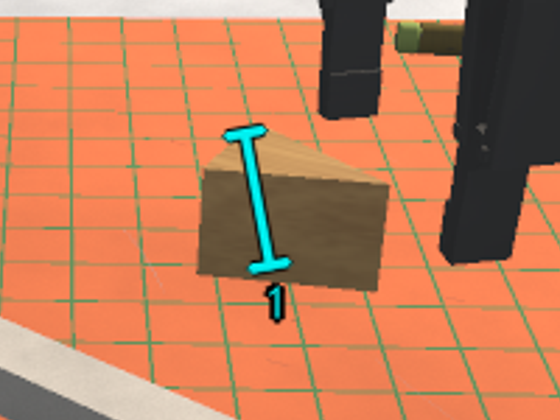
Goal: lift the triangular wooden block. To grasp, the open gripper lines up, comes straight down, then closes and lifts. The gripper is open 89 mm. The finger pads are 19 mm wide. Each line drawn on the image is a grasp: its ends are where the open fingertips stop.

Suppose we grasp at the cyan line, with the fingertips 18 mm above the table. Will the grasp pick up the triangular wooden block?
Yes
